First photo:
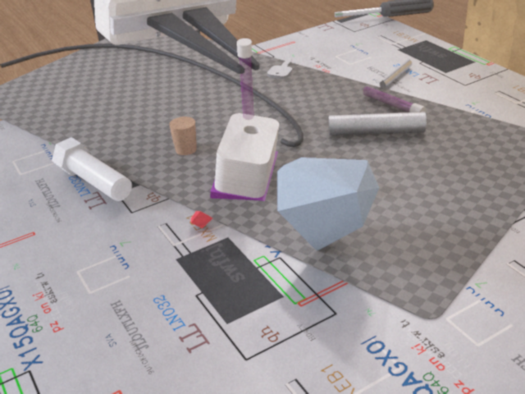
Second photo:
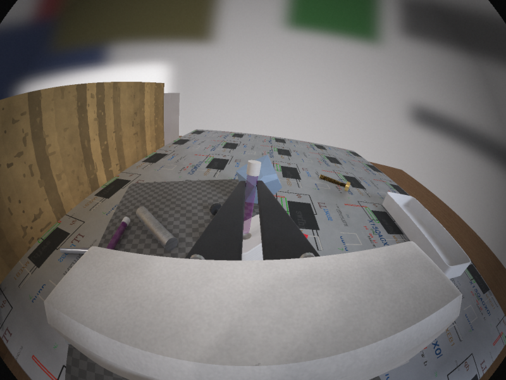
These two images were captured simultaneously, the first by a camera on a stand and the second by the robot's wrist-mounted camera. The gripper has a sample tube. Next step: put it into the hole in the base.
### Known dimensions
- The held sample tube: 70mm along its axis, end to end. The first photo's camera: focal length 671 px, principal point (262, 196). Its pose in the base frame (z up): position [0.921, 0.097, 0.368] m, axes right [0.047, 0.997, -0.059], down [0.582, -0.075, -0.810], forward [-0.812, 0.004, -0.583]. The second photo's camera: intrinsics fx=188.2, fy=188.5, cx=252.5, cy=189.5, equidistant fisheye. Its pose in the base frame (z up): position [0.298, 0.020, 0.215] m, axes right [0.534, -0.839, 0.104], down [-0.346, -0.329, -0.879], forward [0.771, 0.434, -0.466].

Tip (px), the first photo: (248, 117)
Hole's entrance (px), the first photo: (251, 129)
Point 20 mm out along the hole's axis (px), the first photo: (253, 109)
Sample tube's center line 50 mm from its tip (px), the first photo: (245, 65)
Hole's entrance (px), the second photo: (244, 235)
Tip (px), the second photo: (244, 231)
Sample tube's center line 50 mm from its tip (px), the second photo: (251, 184)
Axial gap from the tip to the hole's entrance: 9.4 mm
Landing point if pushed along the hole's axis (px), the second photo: (244, 238)
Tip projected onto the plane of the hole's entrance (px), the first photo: (247, 126)
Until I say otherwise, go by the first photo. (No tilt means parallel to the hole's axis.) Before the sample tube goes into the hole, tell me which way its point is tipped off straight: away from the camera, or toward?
Away
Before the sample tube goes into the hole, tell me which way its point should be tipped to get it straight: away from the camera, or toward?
Toward
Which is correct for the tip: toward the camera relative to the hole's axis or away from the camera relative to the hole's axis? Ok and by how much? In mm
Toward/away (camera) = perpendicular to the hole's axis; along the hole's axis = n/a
Away, 4.3 mm
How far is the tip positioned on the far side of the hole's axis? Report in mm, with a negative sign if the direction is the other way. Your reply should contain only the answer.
4.3
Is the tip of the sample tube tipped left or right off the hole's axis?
Right
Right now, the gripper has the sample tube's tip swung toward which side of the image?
Right
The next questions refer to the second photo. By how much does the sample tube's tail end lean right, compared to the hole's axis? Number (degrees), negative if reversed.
8
